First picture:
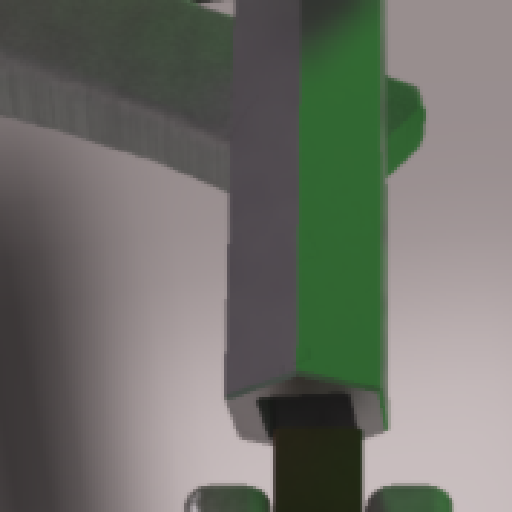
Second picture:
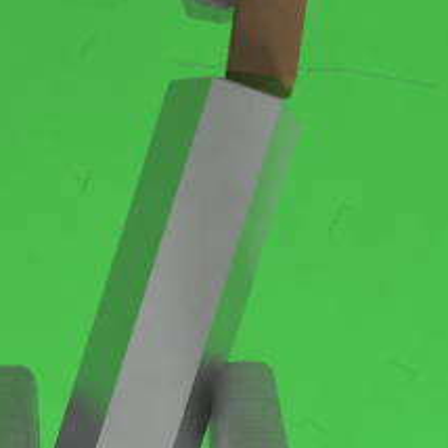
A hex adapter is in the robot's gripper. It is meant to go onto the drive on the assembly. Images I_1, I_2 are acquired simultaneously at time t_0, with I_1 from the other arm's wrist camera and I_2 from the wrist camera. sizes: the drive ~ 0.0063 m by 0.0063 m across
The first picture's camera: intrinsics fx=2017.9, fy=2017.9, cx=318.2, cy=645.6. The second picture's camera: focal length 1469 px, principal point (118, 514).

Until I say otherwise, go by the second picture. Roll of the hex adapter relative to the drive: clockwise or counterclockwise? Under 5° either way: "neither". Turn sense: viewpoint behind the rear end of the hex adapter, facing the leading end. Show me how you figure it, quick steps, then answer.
Across its leading end, its midline runs from (174, 79) to (299, 123)
Matched to the drive, that would run from (174, 81) to (300, 121)
So it's rolled about 7° clockwise
=> Clockwise
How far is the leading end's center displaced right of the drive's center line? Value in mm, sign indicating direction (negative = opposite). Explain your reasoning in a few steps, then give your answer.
Leading end at (237, 101), drive at (258, 85)
Gap along the axis ≈ 2.0 mm
Pushed straight on, it lands at (240, 80)
Its miss has a component of 19.0 px left
Scale that way ≈ 10.88 px/mm
Offset = 19.0 / 10.88 = 1.7 mm
=> -1.7
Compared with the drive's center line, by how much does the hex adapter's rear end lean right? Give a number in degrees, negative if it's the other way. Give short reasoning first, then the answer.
Leading end at (237, 101)
30 mm back along its center line: (138, 413)
If it were straight, that would be at (192, 425)
The difference has a component of 55.3 px left
At about 10.91 px/mm, that's 55.3 / 10.91 = 5.1 mm
Its rear end leans asin(5.1 / 30) = 10° that way, so its leading end points right
=> -10
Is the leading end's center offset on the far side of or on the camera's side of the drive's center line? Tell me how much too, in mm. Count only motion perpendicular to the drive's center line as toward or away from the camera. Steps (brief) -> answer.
The second picture: leading end at (237, 101), drive at (258, 85)
The first picture: leading end at (307, 416), drive at (318, 454)
Let g be the gap along the axis, d the offset away from the second picture's camera, and s the offset to the right in the second picture
s ≈ -1.7 mm
In the second picture it looks 1.7 mm out along the axis: 0.96 g + 0.3 d = 1.7
In the first picture it looks -0.8 mm across the axis (right is positive): 1.0 d - 0.04 s = -0.8
Solving: g = 2.0 mm, d = -0.9 mm
=> Camera's side, 0.9 mm
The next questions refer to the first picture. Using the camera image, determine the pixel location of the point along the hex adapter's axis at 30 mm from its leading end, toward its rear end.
(311, 71)
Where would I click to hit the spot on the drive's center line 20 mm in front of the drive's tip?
(318, 244)
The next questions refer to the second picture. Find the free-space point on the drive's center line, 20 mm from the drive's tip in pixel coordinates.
(229, 299)
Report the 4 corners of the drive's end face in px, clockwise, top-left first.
(226, 70), (296, 79), (288, 99), (222, 90)
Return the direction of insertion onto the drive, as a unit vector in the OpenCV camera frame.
[0.14, -0.99, 0.01]
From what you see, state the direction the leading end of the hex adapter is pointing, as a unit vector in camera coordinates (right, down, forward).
[0.30, -0.95, 0.00]
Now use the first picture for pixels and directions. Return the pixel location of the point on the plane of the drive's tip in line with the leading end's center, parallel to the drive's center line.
(307, 439)
